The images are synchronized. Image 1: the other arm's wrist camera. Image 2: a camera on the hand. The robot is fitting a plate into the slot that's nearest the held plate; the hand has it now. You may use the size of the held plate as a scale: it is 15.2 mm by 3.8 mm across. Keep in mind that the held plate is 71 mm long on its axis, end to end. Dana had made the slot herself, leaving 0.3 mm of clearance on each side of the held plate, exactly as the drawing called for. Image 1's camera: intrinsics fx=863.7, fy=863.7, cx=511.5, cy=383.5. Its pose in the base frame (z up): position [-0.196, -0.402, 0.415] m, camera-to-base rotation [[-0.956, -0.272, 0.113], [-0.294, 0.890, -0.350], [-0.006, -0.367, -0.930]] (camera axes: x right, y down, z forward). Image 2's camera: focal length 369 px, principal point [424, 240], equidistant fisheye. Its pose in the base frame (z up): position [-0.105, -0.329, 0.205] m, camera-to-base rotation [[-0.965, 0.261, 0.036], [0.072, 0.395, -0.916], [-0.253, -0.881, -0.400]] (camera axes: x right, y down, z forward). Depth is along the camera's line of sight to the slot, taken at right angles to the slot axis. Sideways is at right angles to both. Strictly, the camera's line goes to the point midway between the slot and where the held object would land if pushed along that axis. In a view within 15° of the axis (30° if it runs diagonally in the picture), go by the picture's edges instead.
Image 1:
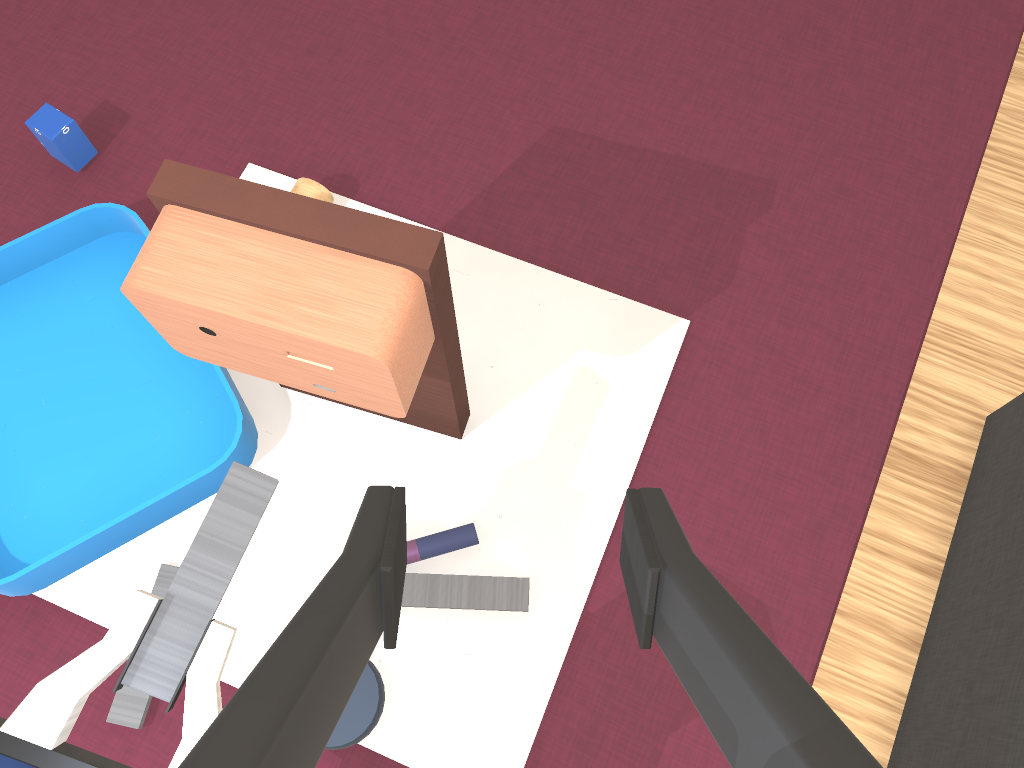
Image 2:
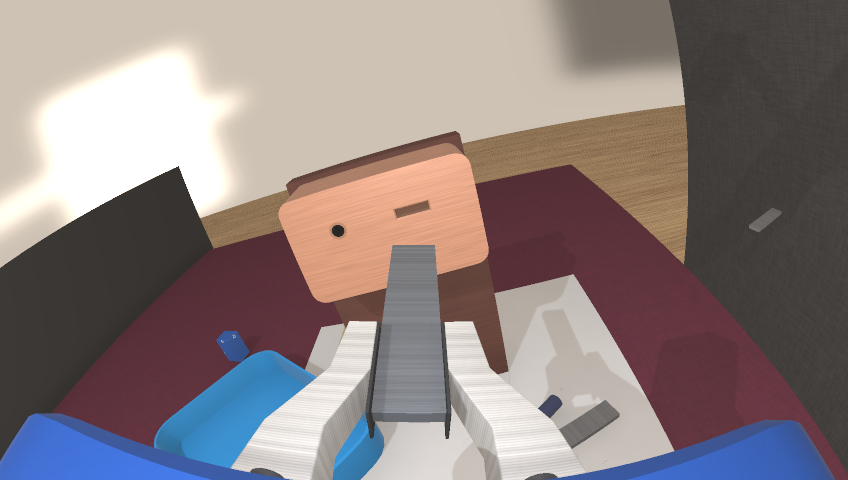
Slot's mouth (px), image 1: [308, 360]
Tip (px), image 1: [256, 471]
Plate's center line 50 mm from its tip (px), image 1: [181, 622]
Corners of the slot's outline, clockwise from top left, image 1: [284, 351], [328, 364], [331, 369], [287, 356]
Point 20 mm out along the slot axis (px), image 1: [284, 414]
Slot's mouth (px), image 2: [412, 210]
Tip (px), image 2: [413, 249]
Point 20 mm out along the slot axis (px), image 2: [414, 225]
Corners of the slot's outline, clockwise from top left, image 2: [394, 210], [427, 201], [430, 209], [397, 218]
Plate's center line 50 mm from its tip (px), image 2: [410, 347]
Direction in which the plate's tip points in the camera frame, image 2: [-0.01, -0.47, 0.89]
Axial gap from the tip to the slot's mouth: 40.1 mm
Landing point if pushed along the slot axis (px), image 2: [409, 212]
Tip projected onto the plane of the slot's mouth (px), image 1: [304, 360]
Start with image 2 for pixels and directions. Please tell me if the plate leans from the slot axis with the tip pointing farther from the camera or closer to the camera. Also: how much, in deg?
Closer, 4°
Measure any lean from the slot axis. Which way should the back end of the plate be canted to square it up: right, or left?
It should be canted right.
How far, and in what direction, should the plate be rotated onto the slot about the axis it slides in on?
15 degrees counterclockwise
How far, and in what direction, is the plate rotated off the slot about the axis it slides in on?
15 degrees clockwise
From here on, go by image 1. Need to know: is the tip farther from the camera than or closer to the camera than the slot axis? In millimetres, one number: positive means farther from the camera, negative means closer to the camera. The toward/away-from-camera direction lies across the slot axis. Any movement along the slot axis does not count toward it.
1.4
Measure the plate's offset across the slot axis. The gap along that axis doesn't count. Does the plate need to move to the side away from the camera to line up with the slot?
No
